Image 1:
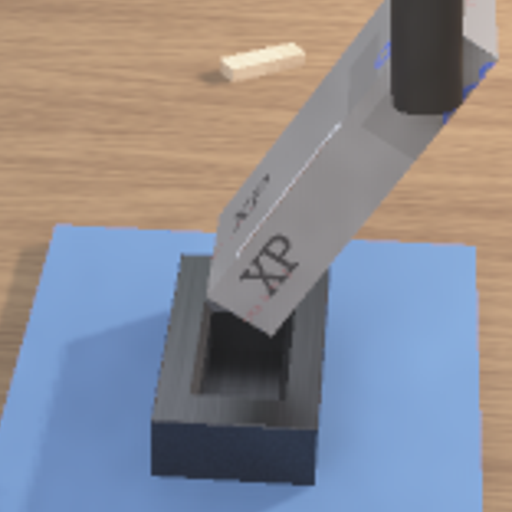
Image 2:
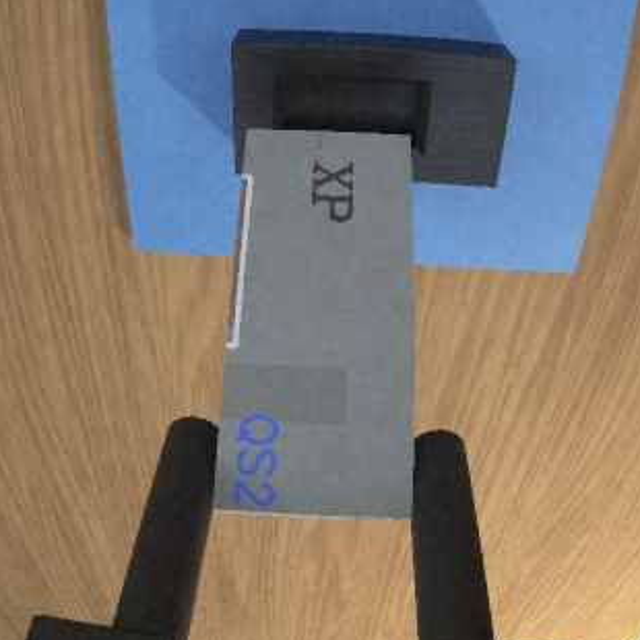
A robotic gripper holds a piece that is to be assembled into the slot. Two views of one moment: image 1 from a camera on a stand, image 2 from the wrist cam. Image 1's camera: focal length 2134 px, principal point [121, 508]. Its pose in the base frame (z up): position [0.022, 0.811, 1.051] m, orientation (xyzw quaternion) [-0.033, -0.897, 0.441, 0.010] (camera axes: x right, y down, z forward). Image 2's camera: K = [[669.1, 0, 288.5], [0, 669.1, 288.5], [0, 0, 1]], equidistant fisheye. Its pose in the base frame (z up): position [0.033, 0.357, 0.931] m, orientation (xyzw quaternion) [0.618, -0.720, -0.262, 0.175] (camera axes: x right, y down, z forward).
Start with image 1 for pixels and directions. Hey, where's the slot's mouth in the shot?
[244, 348]
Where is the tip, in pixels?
[244, 274]
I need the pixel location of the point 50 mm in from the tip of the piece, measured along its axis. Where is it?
[365, 121]
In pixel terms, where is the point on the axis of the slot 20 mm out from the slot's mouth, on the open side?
[246, 280]
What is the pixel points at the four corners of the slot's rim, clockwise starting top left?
[211, 304], [287, 308], [278, 395], [198, 390]
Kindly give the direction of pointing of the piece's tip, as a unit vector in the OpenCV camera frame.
[-0.52, 0.64, 0.56]
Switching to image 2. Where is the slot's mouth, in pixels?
[351, 116]
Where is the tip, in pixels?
[328, 152]
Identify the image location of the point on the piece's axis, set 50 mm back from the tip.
[320, 348]
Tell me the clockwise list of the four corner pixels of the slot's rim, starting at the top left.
[280, 80], [424, 87], [417, 151], [280, 144]
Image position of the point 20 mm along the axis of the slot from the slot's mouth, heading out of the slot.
[352, 145]
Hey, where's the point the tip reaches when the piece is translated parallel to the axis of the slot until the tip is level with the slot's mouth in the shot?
[329, 114]
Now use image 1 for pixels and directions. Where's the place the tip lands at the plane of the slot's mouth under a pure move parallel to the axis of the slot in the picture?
[241, 361]
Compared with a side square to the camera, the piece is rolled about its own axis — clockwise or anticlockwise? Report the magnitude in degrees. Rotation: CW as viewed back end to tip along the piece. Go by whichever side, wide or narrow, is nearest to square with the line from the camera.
Anticlockwise, 15 degrees
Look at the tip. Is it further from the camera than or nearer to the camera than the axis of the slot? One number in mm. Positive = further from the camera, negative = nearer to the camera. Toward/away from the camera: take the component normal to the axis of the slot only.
-6
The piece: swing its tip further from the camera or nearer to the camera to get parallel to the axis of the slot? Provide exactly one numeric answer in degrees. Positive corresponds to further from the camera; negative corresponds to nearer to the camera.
-1
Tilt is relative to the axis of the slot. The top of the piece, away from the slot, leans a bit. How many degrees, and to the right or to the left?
32° to the right
